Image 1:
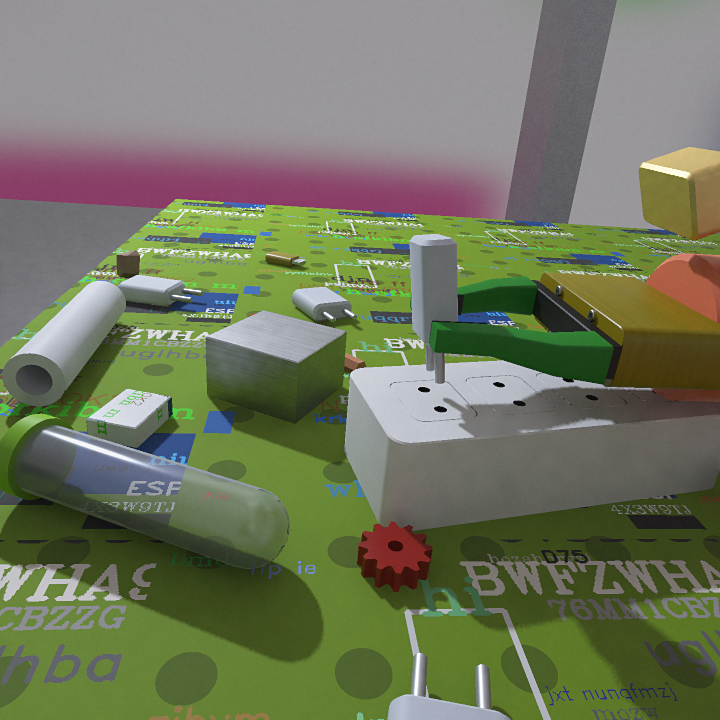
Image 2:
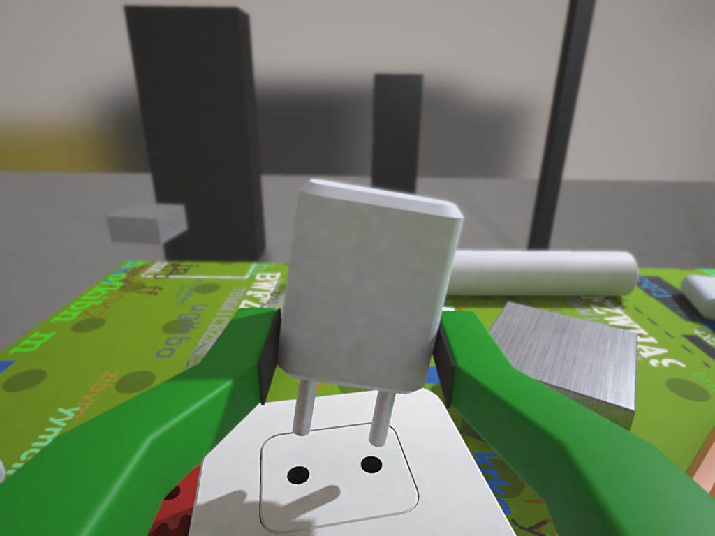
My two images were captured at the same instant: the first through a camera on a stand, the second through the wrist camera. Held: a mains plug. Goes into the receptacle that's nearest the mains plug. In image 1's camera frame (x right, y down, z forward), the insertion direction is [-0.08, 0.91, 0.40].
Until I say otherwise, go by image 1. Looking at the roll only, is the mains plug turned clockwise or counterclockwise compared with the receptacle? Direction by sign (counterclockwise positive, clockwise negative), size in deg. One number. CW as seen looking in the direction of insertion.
-11
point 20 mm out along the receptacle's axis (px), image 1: (437, 358)
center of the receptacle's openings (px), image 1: (432, 399)
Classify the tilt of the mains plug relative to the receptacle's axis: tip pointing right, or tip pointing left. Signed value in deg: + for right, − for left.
9
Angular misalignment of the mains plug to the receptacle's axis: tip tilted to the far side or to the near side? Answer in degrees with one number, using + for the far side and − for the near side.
-7
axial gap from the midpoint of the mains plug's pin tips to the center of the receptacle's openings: 11 mm
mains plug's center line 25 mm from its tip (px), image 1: (433, 321)
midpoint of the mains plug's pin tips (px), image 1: (435, 376)
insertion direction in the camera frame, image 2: [-0.01, 0.92, 0.38]
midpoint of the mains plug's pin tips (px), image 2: (338, 437)
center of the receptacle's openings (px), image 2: (335, 469)
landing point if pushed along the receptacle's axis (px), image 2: (339, 470)
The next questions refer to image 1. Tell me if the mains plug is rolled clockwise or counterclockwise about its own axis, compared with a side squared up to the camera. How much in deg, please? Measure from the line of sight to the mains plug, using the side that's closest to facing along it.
12 deg counterclockwise
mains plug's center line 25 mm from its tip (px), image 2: (355, 346)
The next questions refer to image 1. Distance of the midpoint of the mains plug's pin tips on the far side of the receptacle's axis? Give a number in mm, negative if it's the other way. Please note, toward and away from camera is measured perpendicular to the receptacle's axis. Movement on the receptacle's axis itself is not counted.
1
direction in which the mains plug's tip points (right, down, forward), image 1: [0.06, 0.96, 0.27]
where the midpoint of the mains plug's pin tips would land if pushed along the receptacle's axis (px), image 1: (432, 398)
